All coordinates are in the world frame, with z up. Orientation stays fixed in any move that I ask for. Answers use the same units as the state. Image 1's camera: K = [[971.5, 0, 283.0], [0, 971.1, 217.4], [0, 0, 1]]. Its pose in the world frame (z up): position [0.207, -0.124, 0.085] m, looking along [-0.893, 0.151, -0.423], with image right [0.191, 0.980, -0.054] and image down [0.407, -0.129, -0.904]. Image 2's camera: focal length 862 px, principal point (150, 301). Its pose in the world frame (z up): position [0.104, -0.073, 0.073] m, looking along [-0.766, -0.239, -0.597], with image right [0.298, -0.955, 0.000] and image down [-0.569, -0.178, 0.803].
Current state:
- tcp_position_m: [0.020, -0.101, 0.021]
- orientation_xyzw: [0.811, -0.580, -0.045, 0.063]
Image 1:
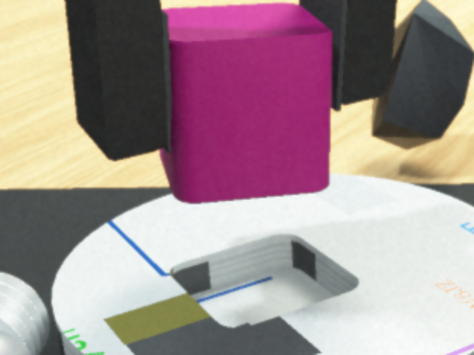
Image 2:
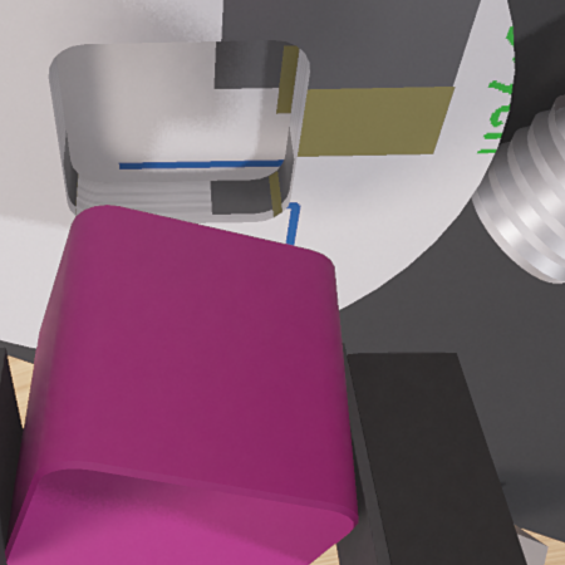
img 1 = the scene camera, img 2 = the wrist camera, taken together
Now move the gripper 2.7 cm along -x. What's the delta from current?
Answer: [-0.027, 0.000, 0.000]
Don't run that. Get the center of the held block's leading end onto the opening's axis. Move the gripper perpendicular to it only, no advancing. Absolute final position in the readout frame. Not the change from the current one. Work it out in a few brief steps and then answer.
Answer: Now at [0.020, -0.101, 0.021]
Move by [0.007, 0.002, 0.000]
x: 0.020 + 0.007 = 0.027
y: -0.101 + 0.002 = -0.099
z: 0.021 + 0.000 = 0.021
=> [0.027, -0.099, 0.021]
